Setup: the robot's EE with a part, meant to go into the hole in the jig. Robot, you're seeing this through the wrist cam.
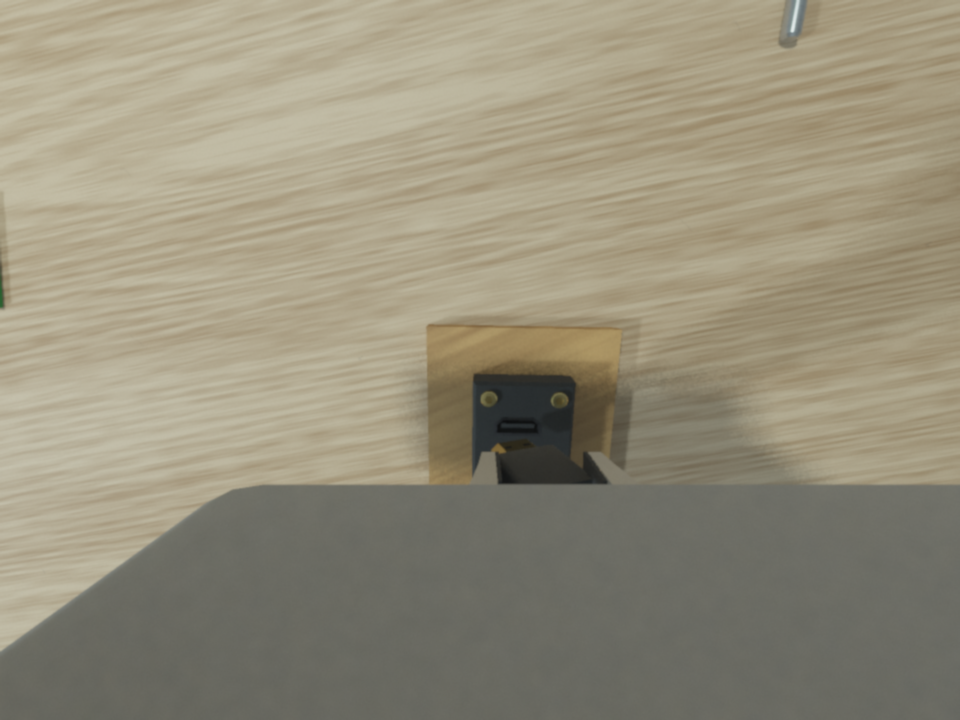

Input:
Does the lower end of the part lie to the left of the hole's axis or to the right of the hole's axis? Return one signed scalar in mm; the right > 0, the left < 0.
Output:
-3

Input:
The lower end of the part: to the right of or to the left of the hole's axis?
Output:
left

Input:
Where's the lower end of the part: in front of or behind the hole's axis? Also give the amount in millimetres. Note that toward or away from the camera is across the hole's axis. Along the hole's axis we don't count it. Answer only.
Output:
3 mm behind

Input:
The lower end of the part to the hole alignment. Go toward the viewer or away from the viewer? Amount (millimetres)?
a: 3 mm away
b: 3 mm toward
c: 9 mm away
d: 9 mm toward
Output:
b

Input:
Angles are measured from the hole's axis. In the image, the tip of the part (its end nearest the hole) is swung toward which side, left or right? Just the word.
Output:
left

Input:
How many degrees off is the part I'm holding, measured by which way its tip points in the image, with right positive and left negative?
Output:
-21°

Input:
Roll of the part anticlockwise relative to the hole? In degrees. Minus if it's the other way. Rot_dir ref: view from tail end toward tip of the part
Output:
1

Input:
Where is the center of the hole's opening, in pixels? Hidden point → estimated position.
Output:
(517, 426)

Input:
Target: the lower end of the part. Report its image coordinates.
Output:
(511, 447)

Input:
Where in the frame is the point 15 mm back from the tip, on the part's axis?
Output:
(533, 468)

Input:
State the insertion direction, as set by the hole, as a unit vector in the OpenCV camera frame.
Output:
[0.01, -0.24, 0.97]

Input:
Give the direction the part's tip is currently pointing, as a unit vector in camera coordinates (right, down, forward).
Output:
[-0.35, -0.22, 0.91]

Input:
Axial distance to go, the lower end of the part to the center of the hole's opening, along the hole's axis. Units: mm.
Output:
9 mm

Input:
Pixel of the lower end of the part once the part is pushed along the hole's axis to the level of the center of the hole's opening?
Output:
(510, 435)
